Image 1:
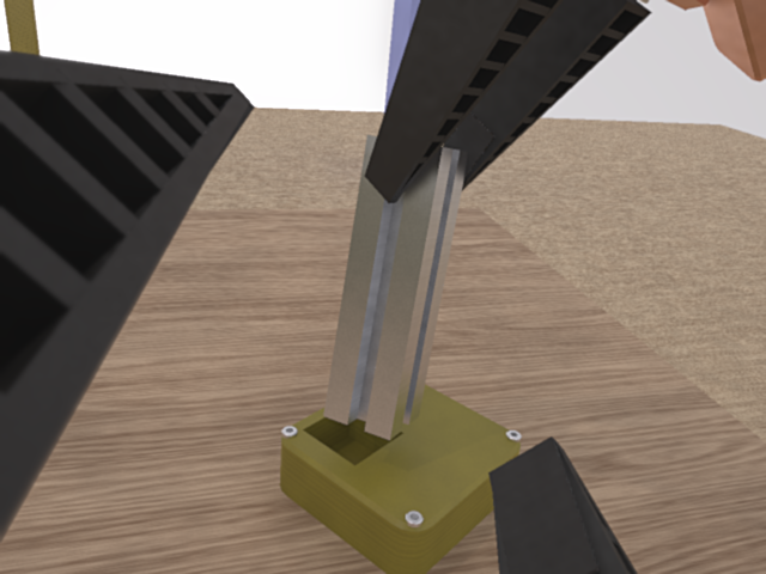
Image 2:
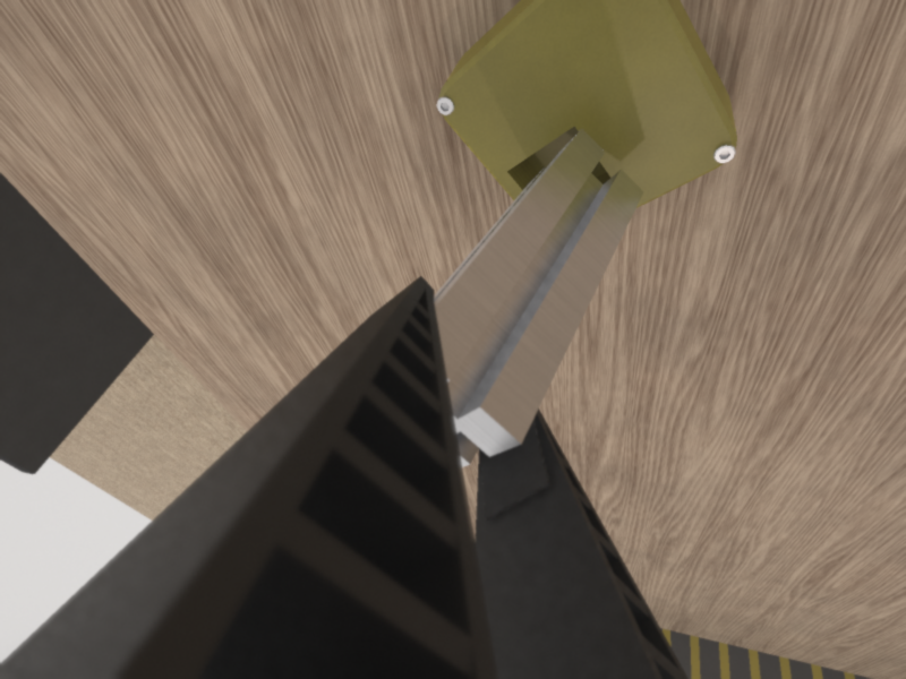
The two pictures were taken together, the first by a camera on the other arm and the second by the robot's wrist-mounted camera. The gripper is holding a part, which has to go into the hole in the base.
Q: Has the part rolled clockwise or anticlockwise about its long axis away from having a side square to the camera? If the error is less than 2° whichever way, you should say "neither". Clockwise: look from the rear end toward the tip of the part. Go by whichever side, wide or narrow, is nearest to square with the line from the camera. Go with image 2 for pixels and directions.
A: clockwise
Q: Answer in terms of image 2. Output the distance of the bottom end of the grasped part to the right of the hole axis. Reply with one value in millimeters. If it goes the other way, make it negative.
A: 7.6
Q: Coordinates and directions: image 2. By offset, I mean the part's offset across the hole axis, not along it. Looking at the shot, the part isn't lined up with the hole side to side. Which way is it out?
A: Right
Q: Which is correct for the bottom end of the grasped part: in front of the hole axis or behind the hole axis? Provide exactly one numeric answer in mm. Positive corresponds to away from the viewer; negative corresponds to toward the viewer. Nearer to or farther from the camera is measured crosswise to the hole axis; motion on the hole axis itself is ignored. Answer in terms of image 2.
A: -6.5
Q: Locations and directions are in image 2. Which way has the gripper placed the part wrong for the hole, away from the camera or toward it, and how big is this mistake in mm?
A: Toward the camera, 6.5 mm.
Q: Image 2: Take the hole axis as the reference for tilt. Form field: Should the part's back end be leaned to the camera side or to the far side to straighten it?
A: The back end should be leaned 5° to the far side.
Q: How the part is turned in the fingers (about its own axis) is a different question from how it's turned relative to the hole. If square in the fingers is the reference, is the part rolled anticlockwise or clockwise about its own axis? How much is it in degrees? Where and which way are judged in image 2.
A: anticlockwise, 14°
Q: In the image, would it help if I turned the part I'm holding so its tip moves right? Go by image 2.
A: No
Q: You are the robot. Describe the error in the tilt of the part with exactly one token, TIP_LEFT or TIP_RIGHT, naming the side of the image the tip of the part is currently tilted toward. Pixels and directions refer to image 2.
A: TIP_RIGHT
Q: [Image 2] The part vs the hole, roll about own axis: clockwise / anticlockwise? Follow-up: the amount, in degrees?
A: anticlockwise, 14°
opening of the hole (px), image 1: (353, 431)
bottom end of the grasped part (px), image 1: (372, 416)
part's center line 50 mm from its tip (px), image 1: (392, 301)
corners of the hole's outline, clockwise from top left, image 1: (302, 429), (352, 401), (403, 433), (355, 465)
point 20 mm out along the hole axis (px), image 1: (357, 393)
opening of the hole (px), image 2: (562, 180)
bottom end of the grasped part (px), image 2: (581, 189)
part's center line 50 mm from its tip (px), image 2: (532, 262)
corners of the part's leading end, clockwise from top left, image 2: (582, 128), (643, 192), (581, 241), (526, 186)
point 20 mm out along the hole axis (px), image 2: (555, 210)
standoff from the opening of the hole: 13.9 mm
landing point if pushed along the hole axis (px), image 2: (585, 168)
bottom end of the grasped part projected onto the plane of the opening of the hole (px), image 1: (369, 443)
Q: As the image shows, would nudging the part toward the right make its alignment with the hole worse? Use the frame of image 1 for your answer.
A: Yes
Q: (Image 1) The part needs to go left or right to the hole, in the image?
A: Left
